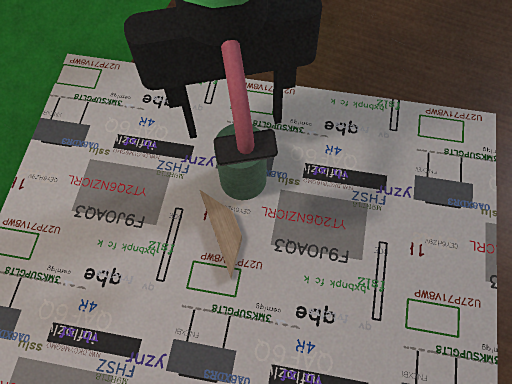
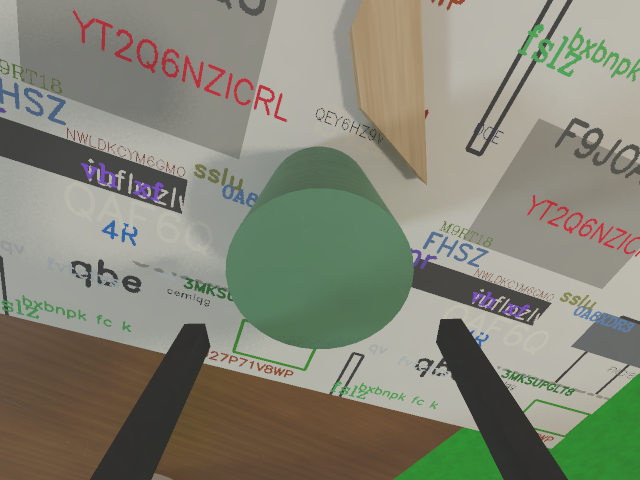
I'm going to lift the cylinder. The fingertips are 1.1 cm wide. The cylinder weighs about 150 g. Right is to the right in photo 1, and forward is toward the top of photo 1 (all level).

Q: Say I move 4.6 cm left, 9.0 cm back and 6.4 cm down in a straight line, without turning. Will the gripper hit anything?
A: Yes.
